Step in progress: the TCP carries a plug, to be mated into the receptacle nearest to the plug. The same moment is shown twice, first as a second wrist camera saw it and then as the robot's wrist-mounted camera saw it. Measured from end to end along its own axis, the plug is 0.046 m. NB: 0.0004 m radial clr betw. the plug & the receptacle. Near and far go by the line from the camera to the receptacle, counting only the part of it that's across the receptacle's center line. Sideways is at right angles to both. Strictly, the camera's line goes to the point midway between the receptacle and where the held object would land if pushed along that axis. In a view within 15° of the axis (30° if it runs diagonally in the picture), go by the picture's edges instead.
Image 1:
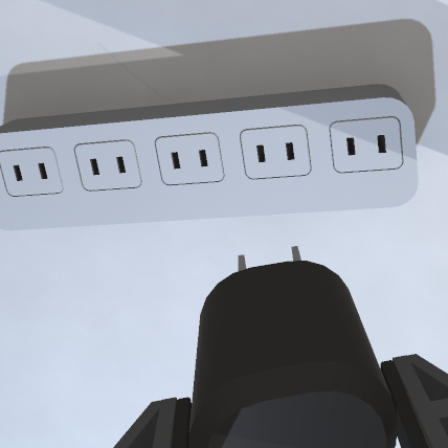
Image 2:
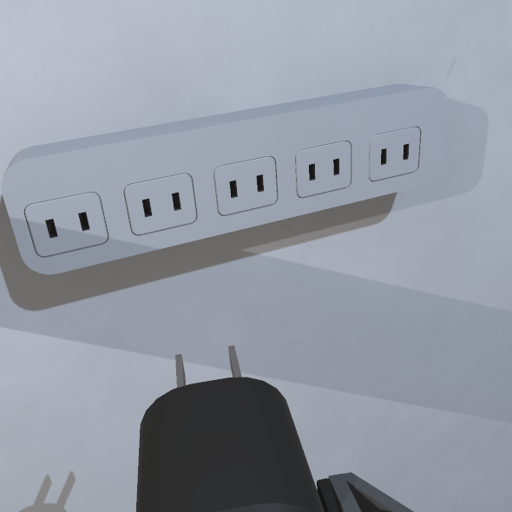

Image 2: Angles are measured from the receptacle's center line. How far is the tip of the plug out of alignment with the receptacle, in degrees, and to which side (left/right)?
11 degrees, right

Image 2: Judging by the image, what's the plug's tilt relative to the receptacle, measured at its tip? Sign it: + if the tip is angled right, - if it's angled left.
11°

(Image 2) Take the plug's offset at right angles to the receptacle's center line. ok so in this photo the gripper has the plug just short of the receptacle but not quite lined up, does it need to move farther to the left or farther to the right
farther to the right

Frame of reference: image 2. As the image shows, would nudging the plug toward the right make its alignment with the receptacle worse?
No

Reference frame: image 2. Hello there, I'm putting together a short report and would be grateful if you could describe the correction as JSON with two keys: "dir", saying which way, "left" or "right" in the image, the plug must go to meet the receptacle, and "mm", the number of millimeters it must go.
{"dir": "right", "mm": 10.1}

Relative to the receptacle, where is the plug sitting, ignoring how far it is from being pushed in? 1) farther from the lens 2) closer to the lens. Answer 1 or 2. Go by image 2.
1
